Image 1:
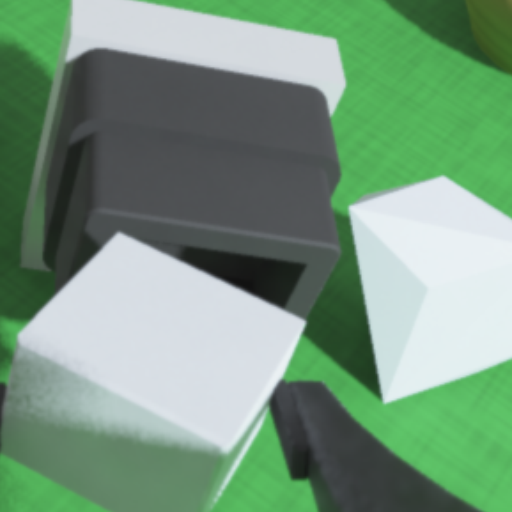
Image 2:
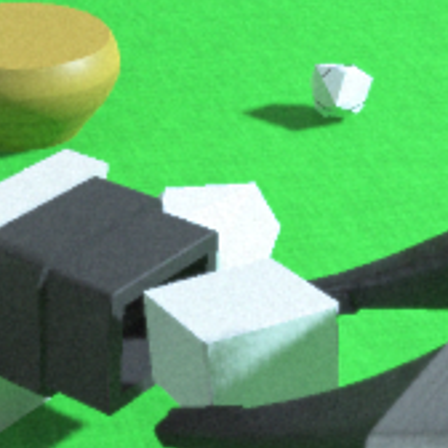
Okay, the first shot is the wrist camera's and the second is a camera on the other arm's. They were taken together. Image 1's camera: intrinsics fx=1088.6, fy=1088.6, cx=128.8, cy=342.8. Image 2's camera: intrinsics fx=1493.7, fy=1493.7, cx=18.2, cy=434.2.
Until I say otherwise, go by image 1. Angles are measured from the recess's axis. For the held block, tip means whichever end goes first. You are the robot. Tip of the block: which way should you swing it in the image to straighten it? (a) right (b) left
b

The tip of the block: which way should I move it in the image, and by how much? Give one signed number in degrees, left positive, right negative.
24°

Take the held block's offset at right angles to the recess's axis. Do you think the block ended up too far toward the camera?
Yes

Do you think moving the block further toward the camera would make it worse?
Yes

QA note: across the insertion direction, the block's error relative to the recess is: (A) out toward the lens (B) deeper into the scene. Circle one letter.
A

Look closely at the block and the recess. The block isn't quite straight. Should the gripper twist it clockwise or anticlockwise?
clockwise

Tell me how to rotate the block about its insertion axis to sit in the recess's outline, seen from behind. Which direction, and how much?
Clockwise, 2 degrees

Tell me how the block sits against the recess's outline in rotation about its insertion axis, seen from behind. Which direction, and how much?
Counterclockwise, 2 degrees

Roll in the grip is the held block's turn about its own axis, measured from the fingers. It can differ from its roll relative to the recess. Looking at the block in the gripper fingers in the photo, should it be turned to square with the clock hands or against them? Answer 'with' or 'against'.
against

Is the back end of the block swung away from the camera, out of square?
No

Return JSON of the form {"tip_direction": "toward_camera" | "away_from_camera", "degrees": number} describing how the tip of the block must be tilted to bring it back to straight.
{"tip_direction": "toward_camera", "degrees": 19}

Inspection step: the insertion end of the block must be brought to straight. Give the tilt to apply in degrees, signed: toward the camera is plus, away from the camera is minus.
19°
